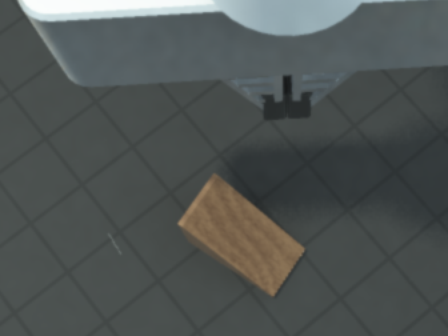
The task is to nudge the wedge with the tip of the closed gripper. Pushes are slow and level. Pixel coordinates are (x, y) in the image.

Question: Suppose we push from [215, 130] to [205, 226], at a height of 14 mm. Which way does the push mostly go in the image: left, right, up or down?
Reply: down

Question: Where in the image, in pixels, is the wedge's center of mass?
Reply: [233, 232]

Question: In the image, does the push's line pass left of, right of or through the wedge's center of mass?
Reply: Left of it

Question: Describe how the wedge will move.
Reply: It slides, and turns counterclockwise by about 30° (seen from above).
